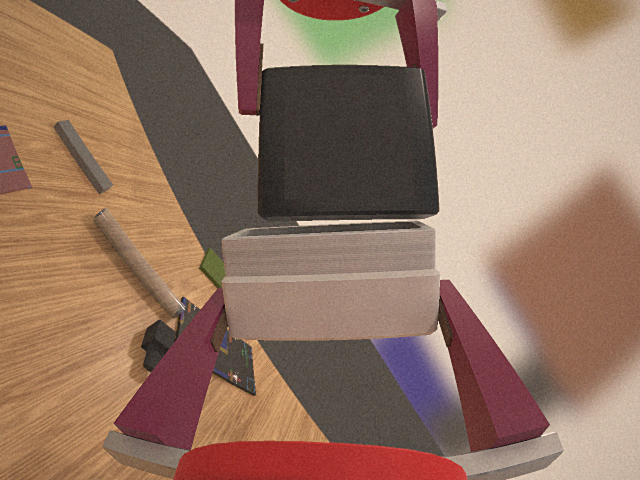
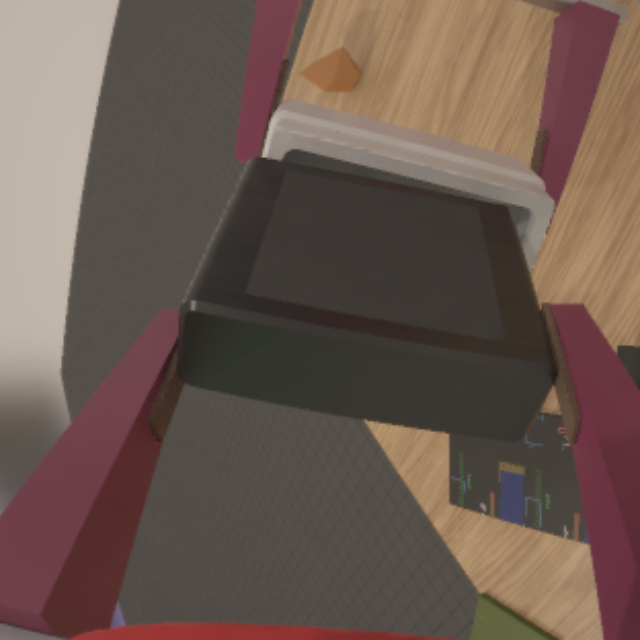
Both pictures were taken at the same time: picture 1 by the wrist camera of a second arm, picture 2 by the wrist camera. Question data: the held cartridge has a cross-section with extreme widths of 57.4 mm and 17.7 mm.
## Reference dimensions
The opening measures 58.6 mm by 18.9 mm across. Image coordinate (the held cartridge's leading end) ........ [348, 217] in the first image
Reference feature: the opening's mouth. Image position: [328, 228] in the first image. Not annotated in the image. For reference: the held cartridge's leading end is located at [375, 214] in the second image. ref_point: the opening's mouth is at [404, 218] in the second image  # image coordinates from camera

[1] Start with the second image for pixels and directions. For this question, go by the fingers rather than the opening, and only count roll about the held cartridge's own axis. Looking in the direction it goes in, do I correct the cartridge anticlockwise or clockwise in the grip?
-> anticlockwise

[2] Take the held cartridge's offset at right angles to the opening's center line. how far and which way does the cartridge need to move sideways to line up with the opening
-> 6.0 mm right

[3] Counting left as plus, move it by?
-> -6.0 mm
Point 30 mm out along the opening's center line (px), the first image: [323, 137]
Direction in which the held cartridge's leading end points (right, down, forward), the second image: [0.08, -0.49, 0.87]
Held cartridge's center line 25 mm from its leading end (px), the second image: [371, 280]
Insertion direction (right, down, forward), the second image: [0.01, -0.32, 0.95]
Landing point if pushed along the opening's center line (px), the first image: [349, 227]
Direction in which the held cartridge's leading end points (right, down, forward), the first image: [0.02, 1.00, -0.04]
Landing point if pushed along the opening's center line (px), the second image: [374, 209]

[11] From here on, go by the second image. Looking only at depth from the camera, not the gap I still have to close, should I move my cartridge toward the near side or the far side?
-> Toward the far side.

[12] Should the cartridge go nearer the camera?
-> No
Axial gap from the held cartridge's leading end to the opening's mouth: 3.2 mm

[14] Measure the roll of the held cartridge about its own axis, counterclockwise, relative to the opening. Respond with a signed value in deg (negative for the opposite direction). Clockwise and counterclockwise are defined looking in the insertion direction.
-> +4
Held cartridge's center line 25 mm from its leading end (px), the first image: [346, 144]

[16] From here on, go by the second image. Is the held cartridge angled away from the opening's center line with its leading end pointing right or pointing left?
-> Right

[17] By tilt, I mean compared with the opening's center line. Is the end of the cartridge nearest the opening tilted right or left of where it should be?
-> right

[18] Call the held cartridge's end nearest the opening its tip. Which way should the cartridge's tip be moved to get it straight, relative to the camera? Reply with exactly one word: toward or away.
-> away

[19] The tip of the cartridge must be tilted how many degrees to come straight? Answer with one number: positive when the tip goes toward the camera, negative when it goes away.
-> -10°
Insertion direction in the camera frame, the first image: [0.06, 0.99, 0.16]
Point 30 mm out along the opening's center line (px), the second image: [419, 273]
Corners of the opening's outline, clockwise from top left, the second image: [284, 145], [539, 211], [512, 285], [265, 226]

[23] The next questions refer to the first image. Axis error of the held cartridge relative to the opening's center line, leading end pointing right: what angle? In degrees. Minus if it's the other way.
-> -2

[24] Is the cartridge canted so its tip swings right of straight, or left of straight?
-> Left
